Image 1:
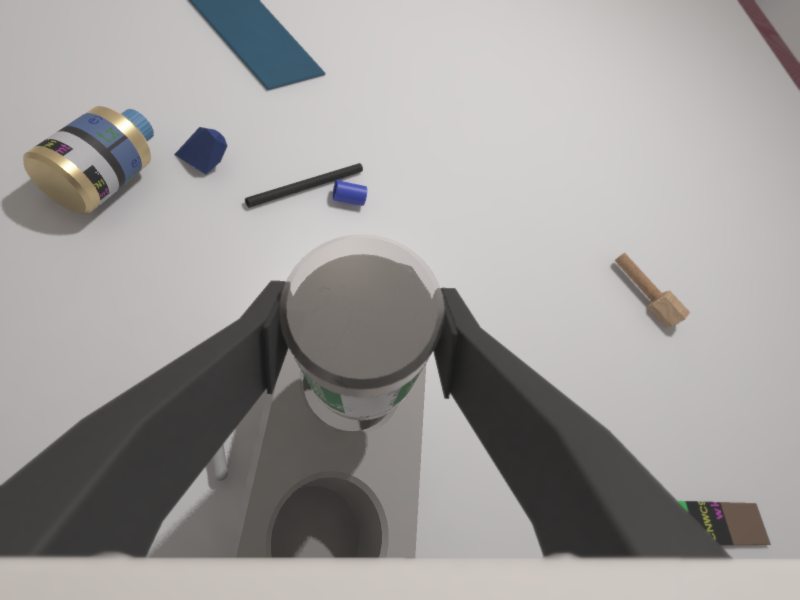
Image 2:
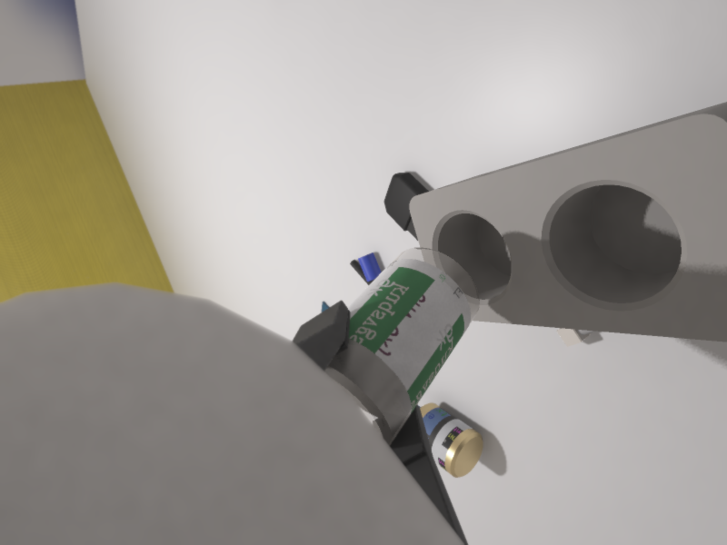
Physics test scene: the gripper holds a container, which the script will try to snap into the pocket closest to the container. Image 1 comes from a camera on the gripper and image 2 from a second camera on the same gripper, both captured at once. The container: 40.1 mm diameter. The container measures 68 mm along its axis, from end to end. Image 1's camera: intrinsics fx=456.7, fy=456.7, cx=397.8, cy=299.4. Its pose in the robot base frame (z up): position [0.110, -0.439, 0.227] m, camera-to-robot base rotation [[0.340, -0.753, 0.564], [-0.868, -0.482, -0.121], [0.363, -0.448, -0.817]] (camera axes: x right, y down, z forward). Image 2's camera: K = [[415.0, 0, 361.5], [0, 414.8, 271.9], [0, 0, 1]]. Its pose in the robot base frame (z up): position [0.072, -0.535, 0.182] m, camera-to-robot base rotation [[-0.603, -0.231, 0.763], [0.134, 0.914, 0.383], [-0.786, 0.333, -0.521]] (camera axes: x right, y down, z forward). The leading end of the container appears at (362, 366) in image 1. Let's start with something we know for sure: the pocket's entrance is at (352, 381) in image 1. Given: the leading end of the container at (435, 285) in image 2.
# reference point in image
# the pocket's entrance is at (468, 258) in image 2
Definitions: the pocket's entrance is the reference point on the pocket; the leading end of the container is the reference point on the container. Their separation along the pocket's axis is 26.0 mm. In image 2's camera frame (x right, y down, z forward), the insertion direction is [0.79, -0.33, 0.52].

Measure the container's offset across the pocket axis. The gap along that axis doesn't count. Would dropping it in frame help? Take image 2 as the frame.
No
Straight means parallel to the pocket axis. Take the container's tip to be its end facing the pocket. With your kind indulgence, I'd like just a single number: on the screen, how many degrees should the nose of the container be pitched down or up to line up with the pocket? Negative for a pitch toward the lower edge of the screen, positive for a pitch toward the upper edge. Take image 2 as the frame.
-17.9°
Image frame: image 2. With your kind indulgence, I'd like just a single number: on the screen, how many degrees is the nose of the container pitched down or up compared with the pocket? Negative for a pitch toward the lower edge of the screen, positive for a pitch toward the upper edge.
+17.9°
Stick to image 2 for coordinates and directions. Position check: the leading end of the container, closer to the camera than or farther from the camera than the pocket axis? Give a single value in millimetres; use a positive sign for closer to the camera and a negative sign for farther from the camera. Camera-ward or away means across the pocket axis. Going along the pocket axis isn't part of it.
2.0
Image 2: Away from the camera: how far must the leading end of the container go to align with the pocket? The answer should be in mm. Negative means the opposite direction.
2.0
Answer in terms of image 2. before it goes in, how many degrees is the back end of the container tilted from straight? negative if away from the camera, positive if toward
+4.6°
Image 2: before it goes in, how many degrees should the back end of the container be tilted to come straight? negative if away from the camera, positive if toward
-4.6°
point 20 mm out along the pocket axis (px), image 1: (366, 365)
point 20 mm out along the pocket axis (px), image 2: (438, 273)
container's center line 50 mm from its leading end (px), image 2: (367, 370)
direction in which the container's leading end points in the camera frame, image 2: [0.58, -0.57, 0.59]
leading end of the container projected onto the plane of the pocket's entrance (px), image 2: (476, 265)
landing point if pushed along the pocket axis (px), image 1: (343, 386)
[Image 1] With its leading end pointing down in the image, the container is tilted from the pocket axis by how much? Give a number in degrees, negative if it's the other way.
-7.9
